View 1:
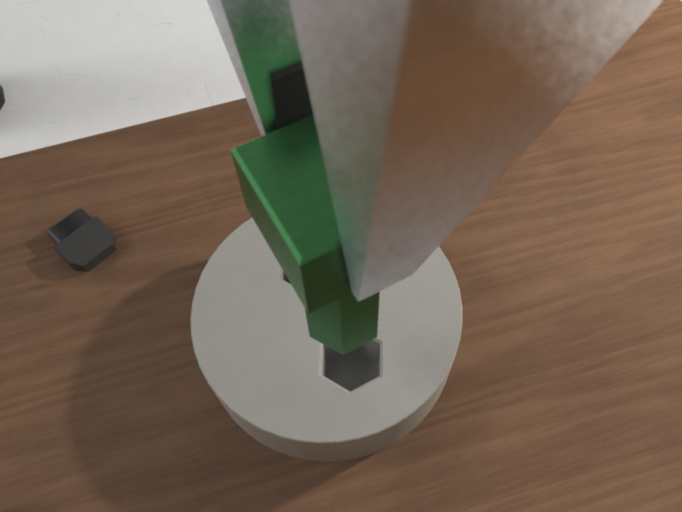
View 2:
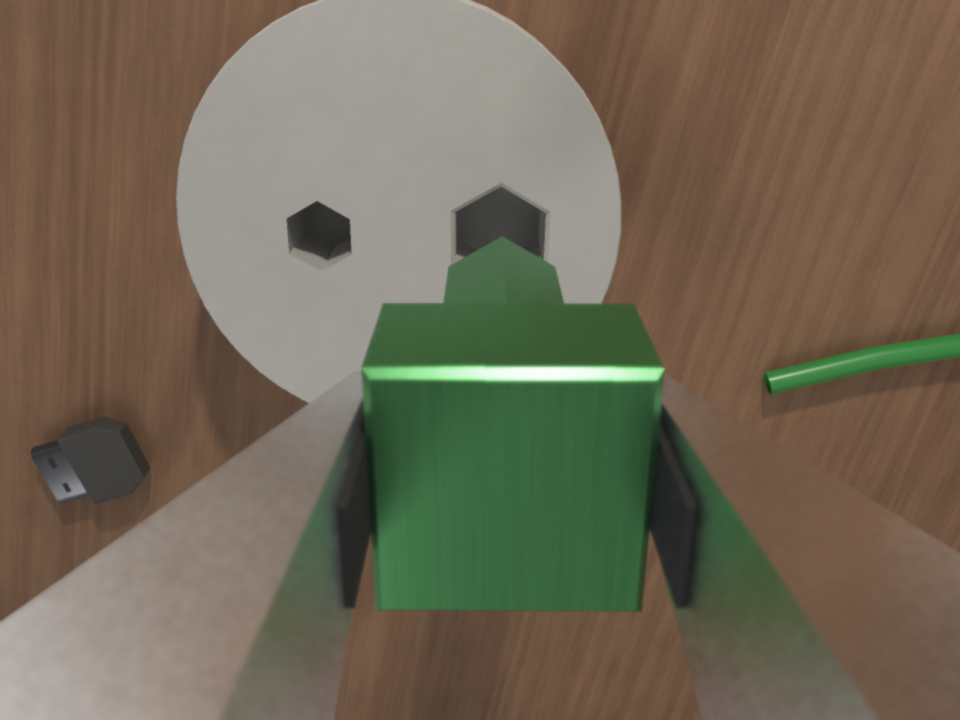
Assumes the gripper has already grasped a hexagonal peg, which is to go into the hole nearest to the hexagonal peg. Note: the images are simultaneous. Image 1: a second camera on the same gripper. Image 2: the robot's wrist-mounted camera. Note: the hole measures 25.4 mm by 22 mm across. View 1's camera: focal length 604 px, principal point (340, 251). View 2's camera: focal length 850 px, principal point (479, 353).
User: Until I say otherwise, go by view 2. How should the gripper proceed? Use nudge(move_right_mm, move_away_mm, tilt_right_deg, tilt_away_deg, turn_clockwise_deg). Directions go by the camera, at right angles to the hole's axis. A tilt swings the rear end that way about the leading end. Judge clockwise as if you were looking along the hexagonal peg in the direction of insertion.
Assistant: nudge(0.6, -1.7, 0, 0, 1)
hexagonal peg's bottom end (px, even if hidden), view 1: (343, 320)
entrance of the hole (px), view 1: (350, 358)
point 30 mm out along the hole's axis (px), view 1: (349, 325)
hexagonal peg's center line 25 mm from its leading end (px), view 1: (341, 284)
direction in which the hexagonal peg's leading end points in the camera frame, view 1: [0.03, 0.52, 0.85]
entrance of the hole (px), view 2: (500, 239)
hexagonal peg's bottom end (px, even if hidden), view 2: (501, 293)
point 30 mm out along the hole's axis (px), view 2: (503, 277)
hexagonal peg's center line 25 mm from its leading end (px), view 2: (503, 338)
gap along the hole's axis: 0.035 m
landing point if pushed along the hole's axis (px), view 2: (498, 246)
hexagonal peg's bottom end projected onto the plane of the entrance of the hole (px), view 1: (346, 359)
